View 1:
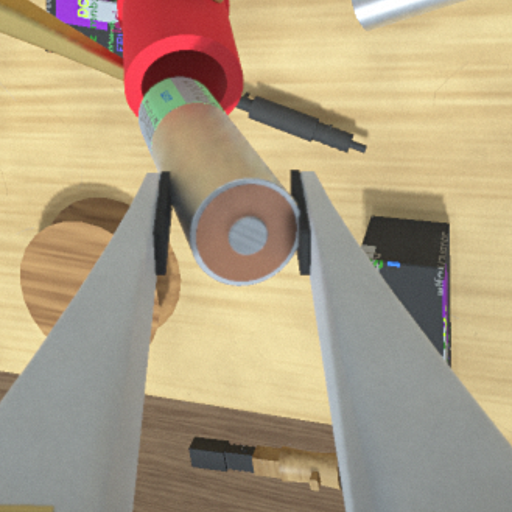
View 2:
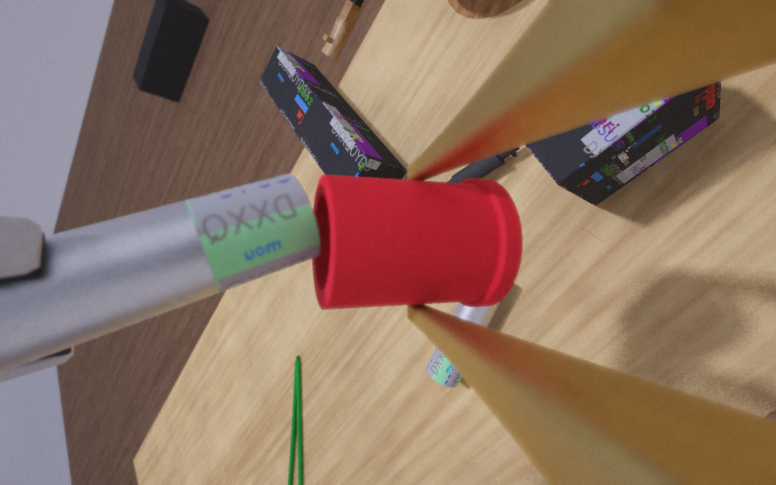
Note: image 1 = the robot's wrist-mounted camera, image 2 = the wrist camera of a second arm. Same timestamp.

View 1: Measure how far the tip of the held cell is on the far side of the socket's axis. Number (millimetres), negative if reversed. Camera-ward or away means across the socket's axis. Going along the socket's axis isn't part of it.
6.1
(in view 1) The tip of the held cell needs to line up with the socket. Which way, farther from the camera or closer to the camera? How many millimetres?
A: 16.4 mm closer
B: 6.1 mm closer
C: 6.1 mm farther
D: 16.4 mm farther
B
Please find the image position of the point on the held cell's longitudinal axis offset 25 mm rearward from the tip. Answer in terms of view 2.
(193, 250)
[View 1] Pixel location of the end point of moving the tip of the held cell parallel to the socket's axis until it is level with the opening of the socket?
(176, 105)
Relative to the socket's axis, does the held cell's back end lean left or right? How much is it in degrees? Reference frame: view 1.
8 degrees right
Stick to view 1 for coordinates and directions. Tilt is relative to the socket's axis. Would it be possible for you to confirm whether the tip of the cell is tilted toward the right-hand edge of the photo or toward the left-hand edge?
It is tilted toward the left-hand edge.
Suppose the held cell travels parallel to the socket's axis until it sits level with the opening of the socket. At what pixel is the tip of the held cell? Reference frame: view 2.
(319, 216)
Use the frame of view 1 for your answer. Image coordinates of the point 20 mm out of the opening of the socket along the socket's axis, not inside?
(190, 133)
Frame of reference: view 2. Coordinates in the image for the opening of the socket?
(321, 242)
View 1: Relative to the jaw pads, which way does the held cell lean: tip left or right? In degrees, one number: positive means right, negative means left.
-14
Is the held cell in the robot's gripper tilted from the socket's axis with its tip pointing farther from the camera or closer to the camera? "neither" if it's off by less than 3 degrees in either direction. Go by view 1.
farther
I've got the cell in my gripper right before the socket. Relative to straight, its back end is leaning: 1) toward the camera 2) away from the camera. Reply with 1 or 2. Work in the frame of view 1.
1
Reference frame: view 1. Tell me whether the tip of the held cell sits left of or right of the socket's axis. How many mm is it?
2.9 mm left
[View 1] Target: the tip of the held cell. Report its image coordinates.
(177, 114)
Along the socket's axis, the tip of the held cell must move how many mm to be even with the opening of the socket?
4.1 mm
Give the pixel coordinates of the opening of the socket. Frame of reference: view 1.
(184, 85)
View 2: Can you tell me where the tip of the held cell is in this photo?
(302, 215)
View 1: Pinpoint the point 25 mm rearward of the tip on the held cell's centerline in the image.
(196, 147)
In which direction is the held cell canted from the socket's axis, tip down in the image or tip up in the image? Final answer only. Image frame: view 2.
up
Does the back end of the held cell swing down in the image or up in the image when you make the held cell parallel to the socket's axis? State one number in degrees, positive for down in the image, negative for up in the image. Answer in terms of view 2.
-19
